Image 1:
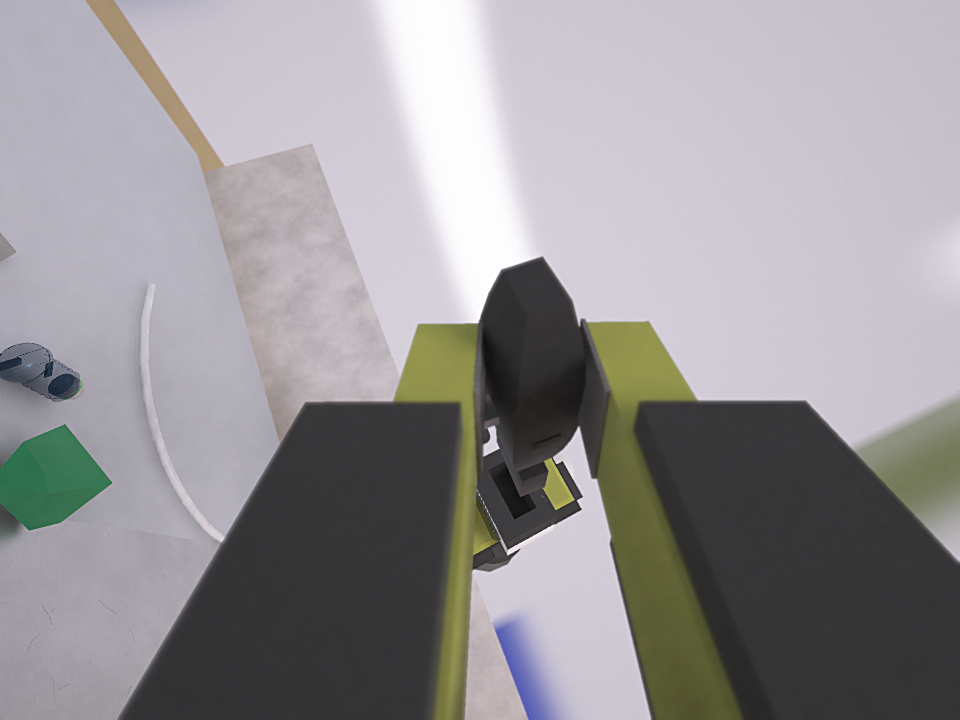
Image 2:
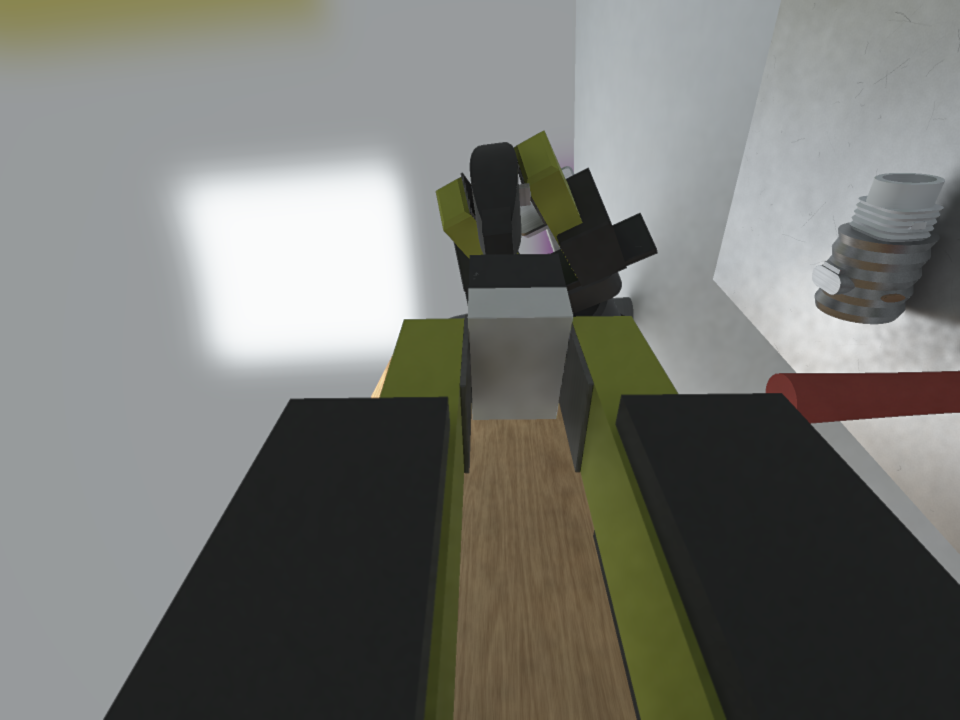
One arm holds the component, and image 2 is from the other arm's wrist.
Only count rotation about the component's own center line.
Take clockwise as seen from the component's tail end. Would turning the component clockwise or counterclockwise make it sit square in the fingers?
clockwise
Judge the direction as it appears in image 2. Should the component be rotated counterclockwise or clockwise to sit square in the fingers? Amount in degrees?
22° counterclockwise
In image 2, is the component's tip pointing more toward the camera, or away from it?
toward
